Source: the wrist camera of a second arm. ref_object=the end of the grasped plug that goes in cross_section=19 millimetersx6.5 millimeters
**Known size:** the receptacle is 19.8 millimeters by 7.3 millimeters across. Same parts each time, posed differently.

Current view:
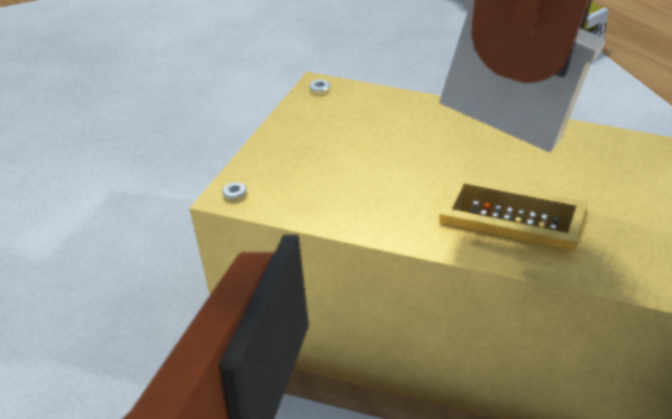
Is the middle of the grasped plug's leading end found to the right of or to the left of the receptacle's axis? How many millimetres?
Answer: left, 3.0 mm
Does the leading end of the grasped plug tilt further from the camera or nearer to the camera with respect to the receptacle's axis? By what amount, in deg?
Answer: nearer, 10 degrees
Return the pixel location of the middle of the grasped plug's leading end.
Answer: (500, 122)
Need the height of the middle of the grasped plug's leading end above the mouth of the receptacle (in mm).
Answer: 16.8 mm

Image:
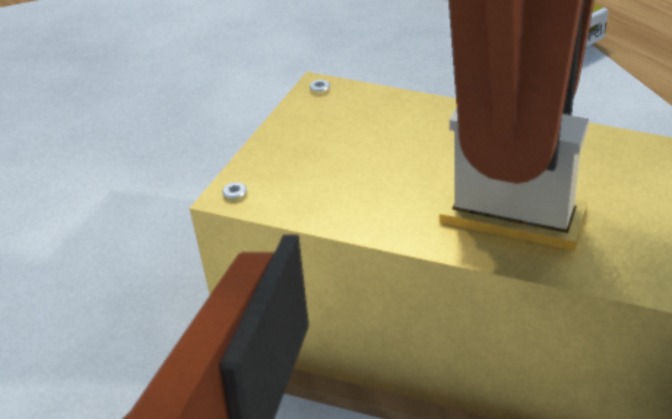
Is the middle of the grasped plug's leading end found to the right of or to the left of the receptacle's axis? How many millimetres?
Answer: 0.0 mm
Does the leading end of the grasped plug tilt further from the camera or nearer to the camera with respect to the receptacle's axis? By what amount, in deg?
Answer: 0 degrees
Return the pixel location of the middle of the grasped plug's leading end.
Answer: (514, 206)
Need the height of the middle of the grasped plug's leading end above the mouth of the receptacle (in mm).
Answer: 0.2 mm
